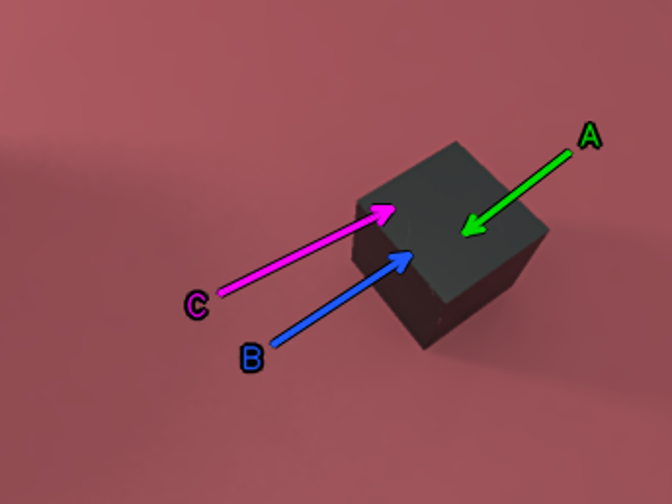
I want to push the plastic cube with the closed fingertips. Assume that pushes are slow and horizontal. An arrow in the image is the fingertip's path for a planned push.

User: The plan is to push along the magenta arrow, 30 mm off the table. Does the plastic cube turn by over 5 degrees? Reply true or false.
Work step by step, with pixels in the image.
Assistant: The push goes from (220, 293) to (390, 208).
In the image, it goes mostly right.
The center of mass is at (440, 246). Projected to the push's height, it's at (447, 226).
The push's line passes above the center of mass.
Pushing right, above the center of mass, turns it clockwise.
Answer: true
